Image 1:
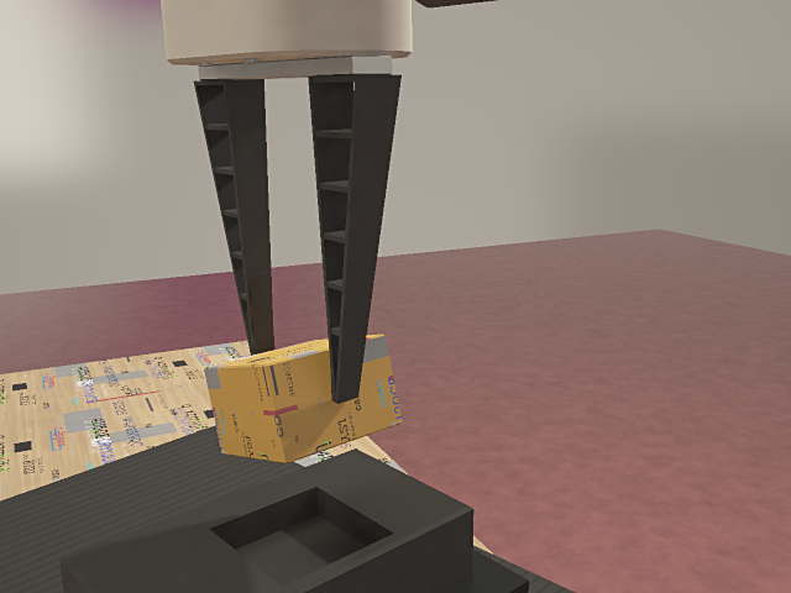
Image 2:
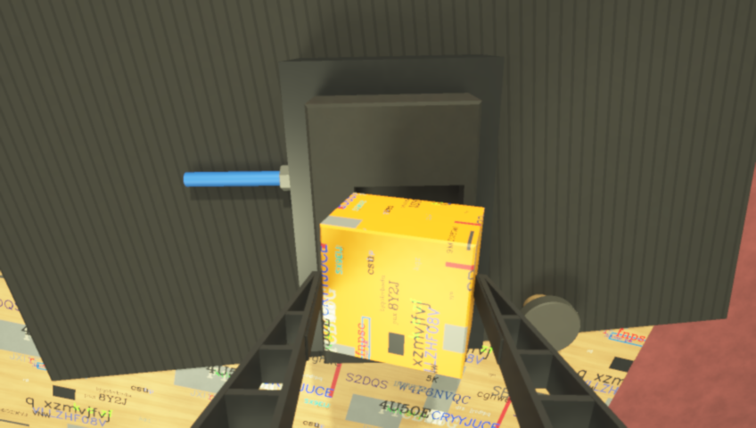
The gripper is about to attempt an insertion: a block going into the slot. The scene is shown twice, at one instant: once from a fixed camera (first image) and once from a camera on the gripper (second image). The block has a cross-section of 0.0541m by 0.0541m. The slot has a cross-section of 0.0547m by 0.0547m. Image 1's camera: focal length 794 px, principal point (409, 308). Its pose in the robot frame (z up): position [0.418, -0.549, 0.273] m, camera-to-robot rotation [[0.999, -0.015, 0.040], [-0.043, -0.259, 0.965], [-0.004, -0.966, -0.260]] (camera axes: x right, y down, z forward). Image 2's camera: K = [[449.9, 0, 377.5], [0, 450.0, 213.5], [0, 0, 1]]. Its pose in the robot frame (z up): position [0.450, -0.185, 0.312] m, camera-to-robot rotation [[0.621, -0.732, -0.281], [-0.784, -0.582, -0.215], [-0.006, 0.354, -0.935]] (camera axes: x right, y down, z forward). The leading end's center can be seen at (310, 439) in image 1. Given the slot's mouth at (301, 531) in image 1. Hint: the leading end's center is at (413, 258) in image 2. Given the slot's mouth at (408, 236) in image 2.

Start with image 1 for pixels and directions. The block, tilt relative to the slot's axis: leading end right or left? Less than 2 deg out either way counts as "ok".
Right
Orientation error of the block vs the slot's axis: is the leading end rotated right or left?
Right
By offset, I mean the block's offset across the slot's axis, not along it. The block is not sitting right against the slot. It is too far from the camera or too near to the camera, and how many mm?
Too far from the camera, by 3.8 mm.
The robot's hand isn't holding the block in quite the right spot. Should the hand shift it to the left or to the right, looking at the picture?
It should shift it to the left.
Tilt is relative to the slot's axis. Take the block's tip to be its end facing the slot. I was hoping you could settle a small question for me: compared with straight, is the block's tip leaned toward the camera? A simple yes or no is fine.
Yes
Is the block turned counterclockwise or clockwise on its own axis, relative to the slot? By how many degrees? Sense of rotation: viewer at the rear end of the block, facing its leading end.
Clockwise, 2 deg
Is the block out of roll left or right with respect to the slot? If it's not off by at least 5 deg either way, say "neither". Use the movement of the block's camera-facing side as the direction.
neither
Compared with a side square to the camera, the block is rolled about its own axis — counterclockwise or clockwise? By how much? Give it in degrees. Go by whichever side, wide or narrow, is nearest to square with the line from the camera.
Counterclockwise, 29 deg
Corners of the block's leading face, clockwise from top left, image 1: (224, 454), (330, 419), (400, 424), (286, 463)
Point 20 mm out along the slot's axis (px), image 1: (299, 487)
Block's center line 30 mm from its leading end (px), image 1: (296, 367)
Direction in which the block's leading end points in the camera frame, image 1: [0.19, 0.98, 0.05]
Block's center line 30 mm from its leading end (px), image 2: (396, 294)
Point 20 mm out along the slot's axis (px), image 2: (411, 253)
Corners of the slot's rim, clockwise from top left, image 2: (353, 186), (464, 184), (459, 282), (357, 284)
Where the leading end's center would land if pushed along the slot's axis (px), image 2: (408, 224)
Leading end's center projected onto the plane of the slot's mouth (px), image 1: (314, 525)
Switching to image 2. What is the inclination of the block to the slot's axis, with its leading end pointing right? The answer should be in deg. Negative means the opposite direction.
16
